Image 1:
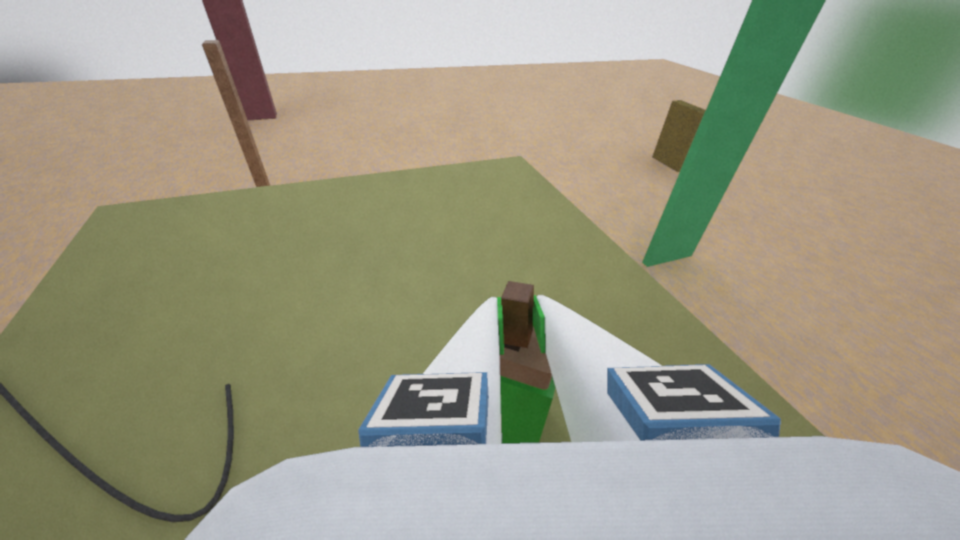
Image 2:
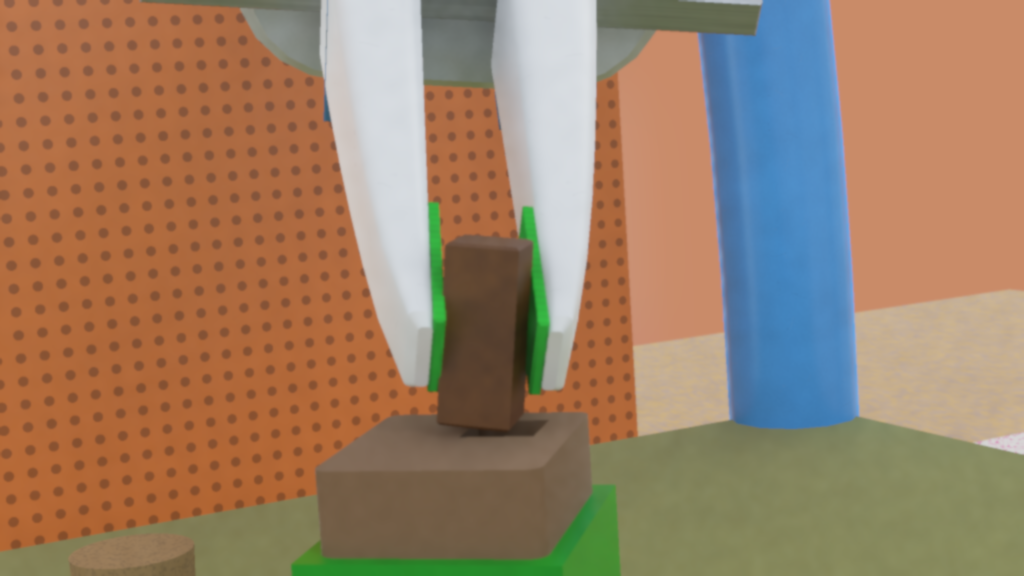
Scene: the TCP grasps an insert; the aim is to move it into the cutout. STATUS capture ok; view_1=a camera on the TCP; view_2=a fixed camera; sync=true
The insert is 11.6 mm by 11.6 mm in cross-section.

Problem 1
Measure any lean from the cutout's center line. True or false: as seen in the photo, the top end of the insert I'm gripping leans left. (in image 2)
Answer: False

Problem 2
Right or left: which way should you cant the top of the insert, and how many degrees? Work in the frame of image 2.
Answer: Left, 7 degrees

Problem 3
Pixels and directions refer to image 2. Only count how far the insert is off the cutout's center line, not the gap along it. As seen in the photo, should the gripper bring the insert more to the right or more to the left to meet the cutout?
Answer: It should bring it more to the right.

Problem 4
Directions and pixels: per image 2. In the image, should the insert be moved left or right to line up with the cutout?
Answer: Right

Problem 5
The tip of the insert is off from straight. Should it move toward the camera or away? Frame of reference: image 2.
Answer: toward
